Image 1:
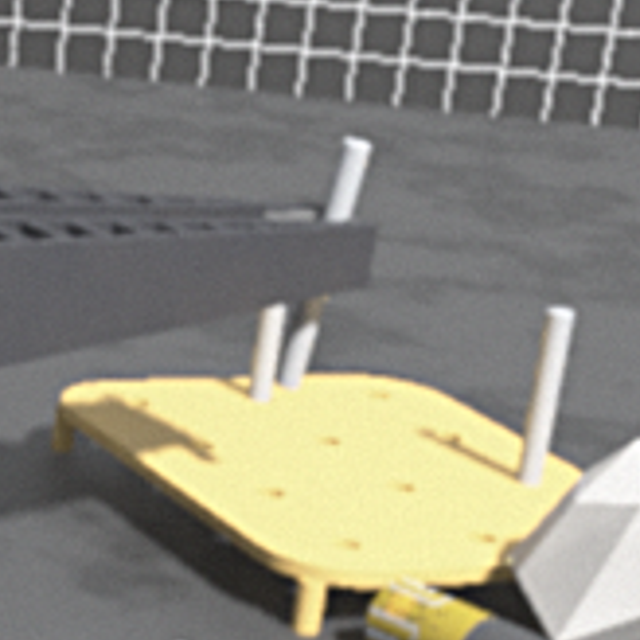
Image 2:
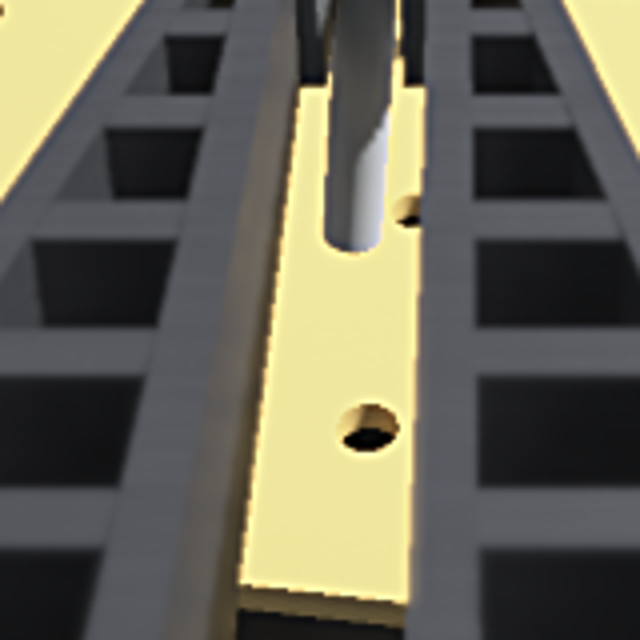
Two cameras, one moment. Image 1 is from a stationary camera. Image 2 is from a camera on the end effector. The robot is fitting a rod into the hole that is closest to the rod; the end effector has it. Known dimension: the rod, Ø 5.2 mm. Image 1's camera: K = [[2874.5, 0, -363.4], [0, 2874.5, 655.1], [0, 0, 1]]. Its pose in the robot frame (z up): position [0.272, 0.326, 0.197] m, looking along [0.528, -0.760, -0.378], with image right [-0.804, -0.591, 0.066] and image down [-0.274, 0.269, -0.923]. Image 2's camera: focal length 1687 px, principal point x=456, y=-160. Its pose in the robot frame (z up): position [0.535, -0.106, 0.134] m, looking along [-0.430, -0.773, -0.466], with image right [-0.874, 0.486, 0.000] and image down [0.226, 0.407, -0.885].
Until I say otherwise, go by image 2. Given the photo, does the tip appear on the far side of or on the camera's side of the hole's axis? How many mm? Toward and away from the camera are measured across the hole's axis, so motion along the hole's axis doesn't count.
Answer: 0 mm
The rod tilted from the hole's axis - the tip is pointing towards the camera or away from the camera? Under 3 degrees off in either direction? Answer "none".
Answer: towards
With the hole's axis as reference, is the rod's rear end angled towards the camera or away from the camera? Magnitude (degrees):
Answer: 5 degrees away
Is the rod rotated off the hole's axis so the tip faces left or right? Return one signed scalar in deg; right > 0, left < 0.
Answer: -5
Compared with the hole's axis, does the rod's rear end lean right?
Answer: yes
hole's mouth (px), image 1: x=270, y=492
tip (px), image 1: x=285, y=386
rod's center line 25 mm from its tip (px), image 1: x=320, y=268
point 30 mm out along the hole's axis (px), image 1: x=292, y=351
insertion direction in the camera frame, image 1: [-0.07, 0.92, 0.38]
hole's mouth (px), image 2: x=367, y=427
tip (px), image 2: x=351, y=237
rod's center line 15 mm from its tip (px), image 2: x=361, y=86
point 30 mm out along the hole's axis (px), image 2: x=359, y=169
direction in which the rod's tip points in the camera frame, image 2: [-0.07, 0.92, 0.38]
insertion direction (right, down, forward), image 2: [0.00, 0.88, 0.47]
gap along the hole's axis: 22 mm
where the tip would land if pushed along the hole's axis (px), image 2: x=358, y=425
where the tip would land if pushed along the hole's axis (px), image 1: x=269, y=490
